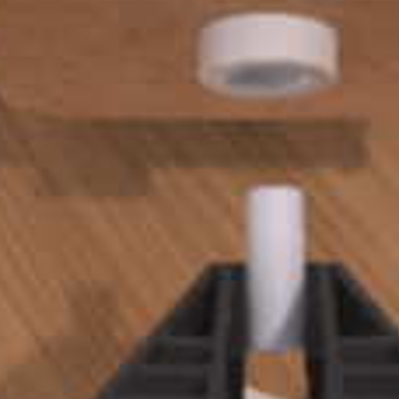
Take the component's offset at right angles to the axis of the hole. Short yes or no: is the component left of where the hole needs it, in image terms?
No

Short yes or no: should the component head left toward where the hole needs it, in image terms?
Yes
